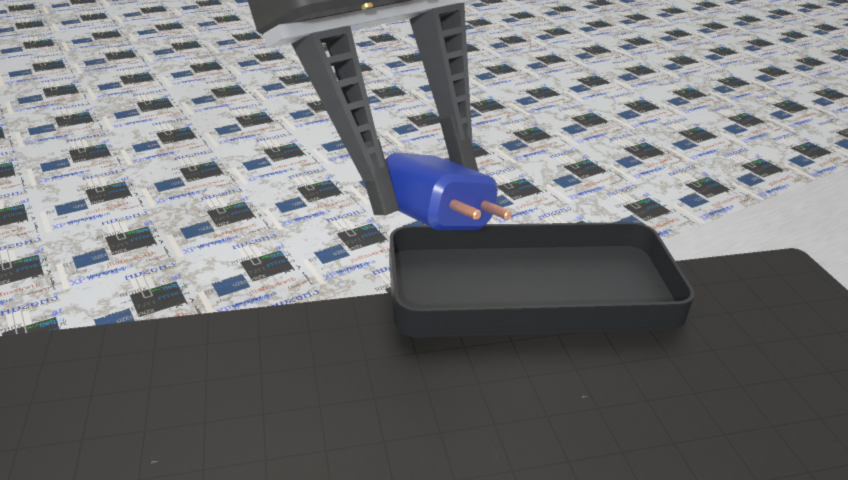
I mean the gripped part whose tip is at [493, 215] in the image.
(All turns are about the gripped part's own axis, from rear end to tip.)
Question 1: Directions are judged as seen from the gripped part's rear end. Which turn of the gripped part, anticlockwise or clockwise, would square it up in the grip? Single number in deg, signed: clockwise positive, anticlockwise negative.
+20

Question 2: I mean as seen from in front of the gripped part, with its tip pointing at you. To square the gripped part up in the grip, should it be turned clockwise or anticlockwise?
anticlockwise

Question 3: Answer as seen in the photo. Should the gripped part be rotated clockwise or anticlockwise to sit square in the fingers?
anticlockwise

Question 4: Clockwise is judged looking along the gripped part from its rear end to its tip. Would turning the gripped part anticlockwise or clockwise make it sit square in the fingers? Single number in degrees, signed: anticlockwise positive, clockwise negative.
-20
